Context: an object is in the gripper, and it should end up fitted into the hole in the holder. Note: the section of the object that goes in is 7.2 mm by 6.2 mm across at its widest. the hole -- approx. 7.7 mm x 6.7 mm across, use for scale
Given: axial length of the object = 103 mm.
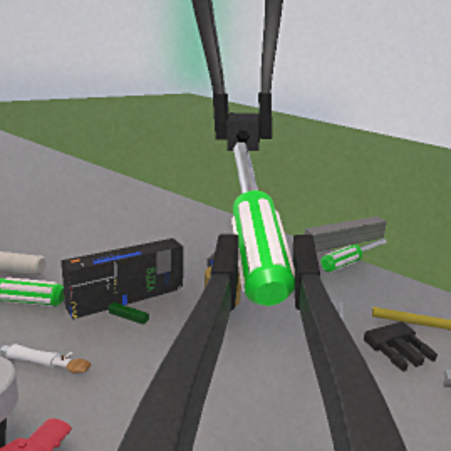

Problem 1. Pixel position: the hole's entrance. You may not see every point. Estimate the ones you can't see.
(242, 136)
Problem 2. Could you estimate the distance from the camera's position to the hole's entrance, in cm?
25.7 cm
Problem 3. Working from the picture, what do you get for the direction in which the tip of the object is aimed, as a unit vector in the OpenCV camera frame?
[-0.19, -0.59, 0.78]
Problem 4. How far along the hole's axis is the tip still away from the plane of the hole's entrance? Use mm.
Can't tell exactly from nearly end-on: roughly 3 to 30 mm. A side view would settle it.
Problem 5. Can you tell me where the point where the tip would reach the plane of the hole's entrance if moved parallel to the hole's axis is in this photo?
(243, 136)
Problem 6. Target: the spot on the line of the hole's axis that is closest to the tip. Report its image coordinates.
(240, 148)
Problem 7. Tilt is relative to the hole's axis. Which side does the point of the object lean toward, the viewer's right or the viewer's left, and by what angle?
The viewer's left, 8°
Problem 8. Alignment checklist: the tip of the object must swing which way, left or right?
right
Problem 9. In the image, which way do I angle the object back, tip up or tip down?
Tip down
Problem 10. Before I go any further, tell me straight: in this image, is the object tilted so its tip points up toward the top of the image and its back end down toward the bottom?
Yes
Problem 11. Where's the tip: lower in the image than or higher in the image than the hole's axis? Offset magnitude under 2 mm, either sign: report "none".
none
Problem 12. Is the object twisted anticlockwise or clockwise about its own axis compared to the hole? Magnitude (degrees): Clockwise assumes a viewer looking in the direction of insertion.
Can't tell exactly from this view: probably between 9° clockwise and 22° anticlockwise. A closer look or another angle would help.
